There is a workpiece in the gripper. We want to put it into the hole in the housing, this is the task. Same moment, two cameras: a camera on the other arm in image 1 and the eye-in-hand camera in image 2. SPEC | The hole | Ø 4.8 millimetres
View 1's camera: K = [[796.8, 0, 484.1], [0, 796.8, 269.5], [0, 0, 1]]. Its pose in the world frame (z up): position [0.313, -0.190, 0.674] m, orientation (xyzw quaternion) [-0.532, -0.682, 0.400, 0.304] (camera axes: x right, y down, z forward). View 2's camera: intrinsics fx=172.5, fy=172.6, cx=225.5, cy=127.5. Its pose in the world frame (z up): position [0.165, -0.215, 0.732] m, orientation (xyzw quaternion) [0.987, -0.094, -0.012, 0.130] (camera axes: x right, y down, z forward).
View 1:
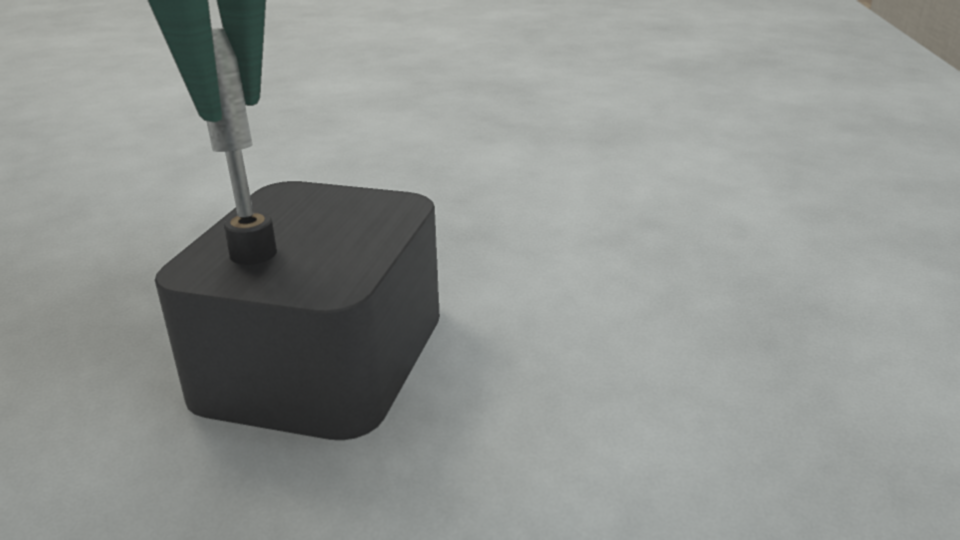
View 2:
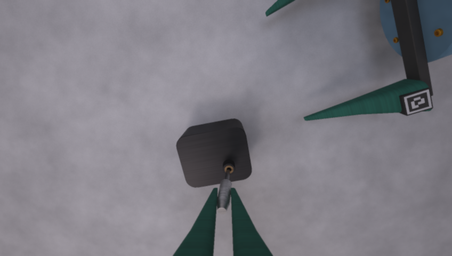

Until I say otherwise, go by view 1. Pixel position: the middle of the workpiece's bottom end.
(246, 216)
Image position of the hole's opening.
(247, 220)
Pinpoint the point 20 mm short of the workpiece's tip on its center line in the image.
(231, 139)
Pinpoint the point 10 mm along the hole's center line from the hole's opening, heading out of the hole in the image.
(241, 184)
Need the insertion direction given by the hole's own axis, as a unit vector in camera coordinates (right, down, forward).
[0.01, 0.87, 0.50]
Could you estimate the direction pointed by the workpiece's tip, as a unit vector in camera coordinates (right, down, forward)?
[0.08, 0.93, 0.36]
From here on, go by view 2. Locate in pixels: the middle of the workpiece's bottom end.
(228, 170)
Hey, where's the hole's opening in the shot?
(229, 169)
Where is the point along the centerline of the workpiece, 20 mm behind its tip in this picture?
(225, 185)
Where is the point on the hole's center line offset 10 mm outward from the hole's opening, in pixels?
(229, 175)
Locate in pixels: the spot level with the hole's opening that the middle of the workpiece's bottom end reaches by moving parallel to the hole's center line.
(228, 170)
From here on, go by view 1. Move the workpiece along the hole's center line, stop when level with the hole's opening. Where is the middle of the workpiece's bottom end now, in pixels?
(246, 218)
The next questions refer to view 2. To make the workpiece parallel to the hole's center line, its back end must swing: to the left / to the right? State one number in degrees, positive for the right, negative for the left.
+6.2
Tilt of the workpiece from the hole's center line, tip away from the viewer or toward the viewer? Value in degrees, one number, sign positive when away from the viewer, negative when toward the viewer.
-7.1
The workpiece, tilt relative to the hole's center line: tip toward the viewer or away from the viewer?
toward
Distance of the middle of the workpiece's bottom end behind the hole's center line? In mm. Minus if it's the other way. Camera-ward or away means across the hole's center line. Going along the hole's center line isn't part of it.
+1.1
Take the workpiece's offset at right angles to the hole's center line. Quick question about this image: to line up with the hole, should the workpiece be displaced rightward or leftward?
It should be displaced rightward.
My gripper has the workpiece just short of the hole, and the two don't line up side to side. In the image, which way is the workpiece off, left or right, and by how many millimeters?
Left, 0.9 mm
